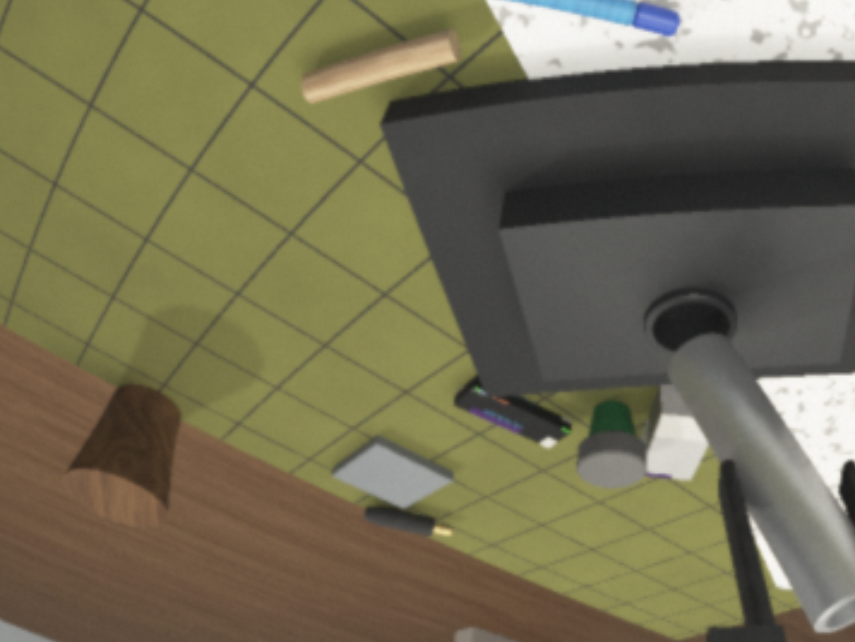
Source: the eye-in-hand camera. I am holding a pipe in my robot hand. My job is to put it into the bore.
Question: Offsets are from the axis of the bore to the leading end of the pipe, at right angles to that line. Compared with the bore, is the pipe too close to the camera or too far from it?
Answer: Too far
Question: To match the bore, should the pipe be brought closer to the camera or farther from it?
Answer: Closer
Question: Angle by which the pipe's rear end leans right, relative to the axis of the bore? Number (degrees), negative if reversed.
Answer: 21
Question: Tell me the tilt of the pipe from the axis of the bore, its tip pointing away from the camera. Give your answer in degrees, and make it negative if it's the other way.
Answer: 3
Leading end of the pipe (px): [700, 361]
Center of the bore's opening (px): [691, 328]
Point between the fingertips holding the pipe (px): [787, 476]
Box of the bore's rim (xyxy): [652, 301, 729, 353]
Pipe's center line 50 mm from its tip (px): [780, 486]
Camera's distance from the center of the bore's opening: 22.6 cm
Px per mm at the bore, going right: 3.3
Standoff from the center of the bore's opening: 8.8 mm
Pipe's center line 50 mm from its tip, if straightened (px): [712, 507]
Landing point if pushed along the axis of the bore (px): [698, 339]
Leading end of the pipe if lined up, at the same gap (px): [693, 350]
